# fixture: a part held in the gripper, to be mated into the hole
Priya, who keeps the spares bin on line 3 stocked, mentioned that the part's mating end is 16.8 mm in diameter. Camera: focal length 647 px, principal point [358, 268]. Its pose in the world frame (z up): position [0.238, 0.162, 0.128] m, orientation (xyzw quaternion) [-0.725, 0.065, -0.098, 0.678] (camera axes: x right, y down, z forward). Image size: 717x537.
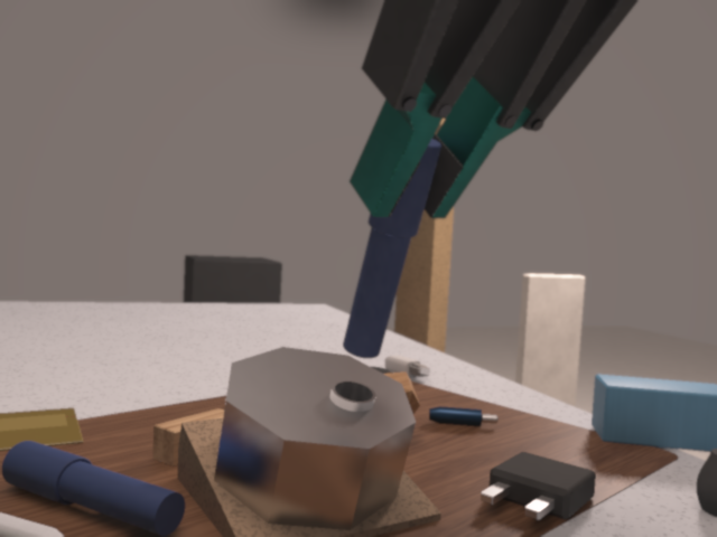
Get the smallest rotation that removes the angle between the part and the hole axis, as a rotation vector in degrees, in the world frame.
[-5, 0, 0]
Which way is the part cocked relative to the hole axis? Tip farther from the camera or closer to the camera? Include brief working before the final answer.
If it were straight, the part would be seen about 66° from end-on
It's seen about 61° from end-on
Its tail end leans 66 - 61 = 5° closer to the camera, so its tip points farther from the camera
Final answer: farther
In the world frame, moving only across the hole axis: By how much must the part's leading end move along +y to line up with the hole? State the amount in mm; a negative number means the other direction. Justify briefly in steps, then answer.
Move right ≈ 0.9 mm, along [0.95, -0.27, -0.16]
Move farther from the camera ≈ -1.0 mm, along [0.30, 0.93, 0.23]
y: 0.9 × -0.27 + -1.0 × 0.93 = -1.2 mm
Final answer: -1.2
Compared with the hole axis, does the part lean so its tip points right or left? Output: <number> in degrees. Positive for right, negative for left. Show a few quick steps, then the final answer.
Tip at [361, 348]
50 mm back along its center line: [388, 243]
If it were straight, that would be at [385, 239]
The difference has a component of 3.8 px right
At about 2.43 px/mm, that's 3.8 / 2.43 = 1.6 mm
Its tail end leans asin(1.6 / 50) = 2° that way, so its tip points left
Final answer: -2
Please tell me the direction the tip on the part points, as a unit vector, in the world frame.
[-0.09, 0.35, -0.93]
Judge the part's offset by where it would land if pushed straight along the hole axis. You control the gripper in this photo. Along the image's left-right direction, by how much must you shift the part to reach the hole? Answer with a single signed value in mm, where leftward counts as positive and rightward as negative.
-0.9 mm
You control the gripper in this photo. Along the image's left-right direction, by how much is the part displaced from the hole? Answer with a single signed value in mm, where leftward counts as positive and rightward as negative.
+0.9 mm
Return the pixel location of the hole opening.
[353, 391]
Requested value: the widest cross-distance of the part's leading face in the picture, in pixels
38
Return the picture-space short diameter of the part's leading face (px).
19
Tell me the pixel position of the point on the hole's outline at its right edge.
[372, 395]
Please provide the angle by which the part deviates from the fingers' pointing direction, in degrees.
19
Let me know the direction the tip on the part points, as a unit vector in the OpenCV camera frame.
[-0.22, 0.90, 0.38]
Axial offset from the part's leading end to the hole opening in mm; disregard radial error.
20.8 mm
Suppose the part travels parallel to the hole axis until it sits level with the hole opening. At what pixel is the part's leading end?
[352, 389]
